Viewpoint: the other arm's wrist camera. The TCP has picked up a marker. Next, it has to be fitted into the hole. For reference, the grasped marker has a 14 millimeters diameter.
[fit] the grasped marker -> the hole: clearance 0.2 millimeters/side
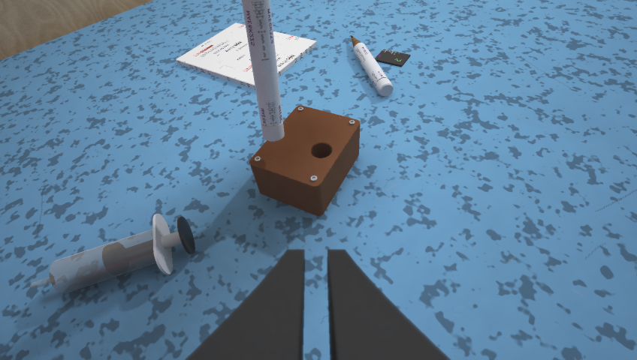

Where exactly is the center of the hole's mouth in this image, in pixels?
[321, 150]
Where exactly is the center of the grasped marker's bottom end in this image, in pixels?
[273, 137]
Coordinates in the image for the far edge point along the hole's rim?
[319, 143]
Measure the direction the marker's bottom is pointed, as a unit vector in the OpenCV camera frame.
[0.04, 0.79, 0.62]
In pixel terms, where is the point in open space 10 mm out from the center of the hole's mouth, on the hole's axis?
[320, 139]
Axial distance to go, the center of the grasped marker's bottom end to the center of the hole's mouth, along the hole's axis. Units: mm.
14 mm
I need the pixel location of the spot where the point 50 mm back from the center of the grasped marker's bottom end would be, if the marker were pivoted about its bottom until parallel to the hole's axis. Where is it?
[256, 66]
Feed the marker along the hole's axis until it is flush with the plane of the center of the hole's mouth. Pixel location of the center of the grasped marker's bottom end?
[277, 152]
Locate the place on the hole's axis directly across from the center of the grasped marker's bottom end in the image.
[319, 134]
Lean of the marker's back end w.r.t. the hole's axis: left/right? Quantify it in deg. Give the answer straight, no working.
right, 4°
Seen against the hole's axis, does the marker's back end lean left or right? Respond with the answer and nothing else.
right
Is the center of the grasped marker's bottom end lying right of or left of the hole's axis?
left
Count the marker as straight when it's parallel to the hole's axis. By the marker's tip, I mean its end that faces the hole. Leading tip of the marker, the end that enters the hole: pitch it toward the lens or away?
Away
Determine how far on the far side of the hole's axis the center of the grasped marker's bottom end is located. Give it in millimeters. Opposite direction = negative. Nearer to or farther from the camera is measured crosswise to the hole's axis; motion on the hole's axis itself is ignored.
5
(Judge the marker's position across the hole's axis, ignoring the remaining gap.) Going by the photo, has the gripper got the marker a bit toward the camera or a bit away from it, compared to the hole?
A bit away from the camera, 5 mm.
